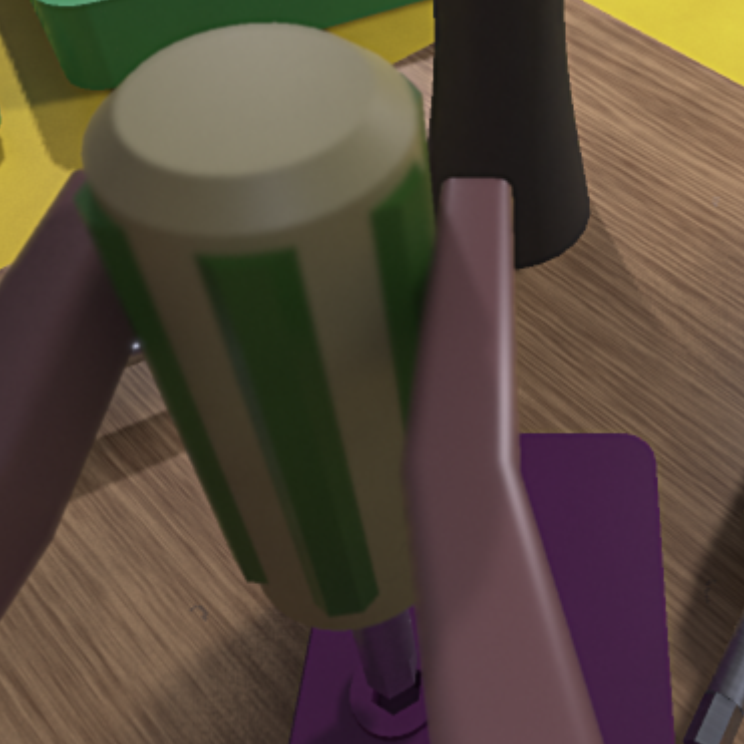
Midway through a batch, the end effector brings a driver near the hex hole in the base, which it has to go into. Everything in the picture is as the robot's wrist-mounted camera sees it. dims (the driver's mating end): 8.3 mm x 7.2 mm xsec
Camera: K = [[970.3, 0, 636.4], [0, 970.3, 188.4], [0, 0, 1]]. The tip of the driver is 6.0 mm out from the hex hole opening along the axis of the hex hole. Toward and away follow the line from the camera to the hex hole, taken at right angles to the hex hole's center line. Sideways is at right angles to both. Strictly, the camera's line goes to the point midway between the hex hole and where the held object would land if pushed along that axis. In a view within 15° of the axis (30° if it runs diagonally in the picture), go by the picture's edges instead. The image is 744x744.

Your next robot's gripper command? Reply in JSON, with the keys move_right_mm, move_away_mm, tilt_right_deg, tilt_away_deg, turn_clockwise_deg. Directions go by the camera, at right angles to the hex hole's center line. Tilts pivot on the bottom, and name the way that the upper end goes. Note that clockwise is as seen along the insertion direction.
{"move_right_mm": 0.0, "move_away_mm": 0.0, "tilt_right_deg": 0, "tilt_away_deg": 0, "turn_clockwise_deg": 0}
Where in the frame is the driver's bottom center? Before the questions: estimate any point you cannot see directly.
(393, 672)
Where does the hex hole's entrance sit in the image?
(397, 686)
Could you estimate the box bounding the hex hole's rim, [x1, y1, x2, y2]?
[371, 660, 421, 713]
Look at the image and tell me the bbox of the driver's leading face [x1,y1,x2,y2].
[372, 650, 414, 694]
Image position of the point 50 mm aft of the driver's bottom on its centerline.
(354, 516)
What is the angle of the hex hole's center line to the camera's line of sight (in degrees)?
21 degrees
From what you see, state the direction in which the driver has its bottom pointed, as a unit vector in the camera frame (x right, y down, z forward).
[-0.07, 0.73, 0.68]
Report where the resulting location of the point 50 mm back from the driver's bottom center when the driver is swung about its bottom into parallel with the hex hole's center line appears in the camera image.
(353, 516)
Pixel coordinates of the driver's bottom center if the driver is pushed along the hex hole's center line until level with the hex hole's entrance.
(396, 686)
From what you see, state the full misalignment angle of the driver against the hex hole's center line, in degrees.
0 degrees
